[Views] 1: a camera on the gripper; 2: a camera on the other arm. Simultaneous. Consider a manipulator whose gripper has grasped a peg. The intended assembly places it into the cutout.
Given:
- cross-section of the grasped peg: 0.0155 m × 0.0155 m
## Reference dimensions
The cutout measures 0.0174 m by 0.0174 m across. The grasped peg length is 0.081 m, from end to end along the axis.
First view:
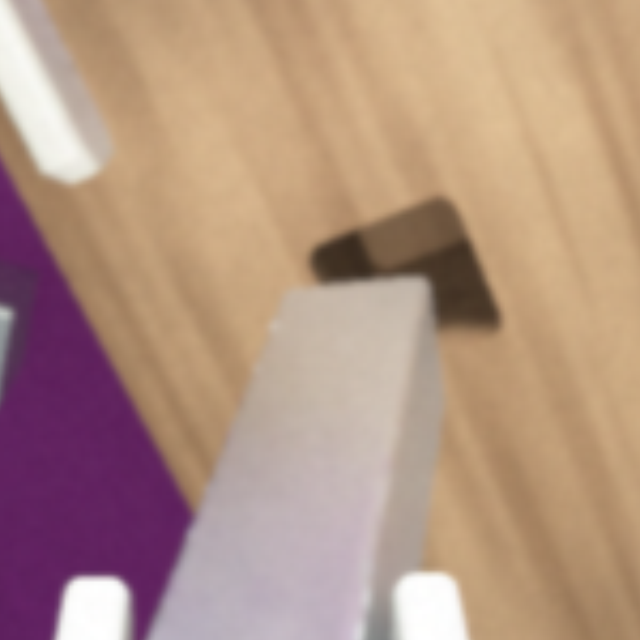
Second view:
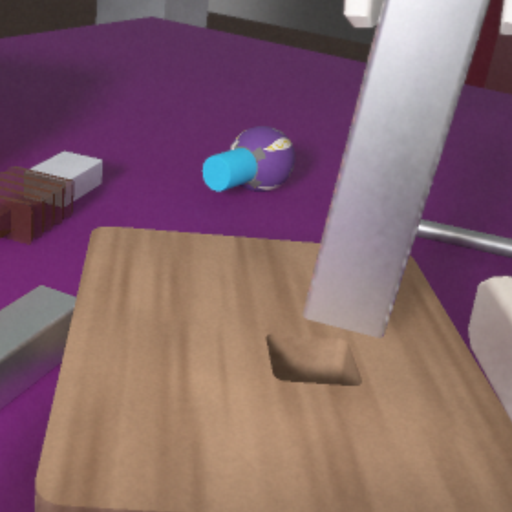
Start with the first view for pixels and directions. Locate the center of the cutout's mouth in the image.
(406, 291)

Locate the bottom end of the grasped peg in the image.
(364, 351)

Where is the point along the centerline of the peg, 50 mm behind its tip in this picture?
(295, 615)

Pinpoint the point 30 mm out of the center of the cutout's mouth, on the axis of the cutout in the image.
(397, 407)

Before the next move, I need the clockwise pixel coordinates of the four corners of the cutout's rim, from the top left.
(302, 250), (450, 190), (508, 331), (364, 385)

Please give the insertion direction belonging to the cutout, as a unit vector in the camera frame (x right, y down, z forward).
[0.08, -0.51, 0.86]

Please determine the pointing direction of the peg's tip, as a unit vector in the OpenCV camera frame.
[0.14, -0.52, 0.84]

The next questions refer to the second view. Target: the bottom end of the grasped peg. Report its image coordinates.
(345, 309)

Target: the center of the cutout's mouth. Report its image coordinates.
(312, 358)

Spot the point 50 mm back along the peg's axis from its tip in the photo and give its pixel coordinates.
(418, 52)

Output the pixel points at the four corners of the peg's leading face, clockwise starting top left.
(310, 282), (386, 301), (383, 339), (301, 317)

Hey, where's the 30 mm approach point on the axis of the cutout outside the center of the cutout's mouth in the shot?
(339, 221)

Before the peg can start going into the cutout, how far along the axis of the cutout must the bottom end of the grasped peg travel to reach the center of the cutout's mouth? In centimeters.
1.1 cm

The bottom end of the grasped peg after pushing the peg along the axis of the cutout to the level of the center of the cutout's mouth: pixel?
(334, 358)

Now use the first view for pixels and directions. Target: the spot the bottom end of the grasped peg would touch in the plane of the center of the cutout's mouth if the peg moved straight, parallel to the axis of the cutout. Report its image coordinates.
(369, 311)

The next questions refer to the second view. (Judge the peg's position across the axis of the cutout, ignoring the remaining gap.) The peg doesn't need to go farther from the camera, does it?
No, it doesn't.

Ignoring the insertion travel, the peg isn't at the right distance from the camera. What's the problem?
It's too far from the camera.

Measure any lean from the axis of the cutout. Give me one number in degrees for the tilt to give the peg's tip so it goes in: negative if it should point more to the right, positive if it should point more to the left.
-3.5°

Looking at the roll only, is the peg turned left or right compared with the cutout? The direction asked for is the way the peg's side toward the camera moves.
Left

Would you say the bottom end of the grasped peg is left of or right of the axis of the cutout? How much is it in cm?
Right, 0.4 cm

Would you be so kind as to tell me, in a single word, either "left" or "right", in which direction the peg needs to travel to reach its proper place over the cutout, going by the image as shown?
left

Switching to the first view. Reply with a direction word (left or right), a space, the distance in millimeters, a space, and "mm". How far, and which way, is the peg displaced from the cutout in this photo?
left 4 mm

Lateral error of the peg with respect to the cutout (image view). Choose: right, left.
Left
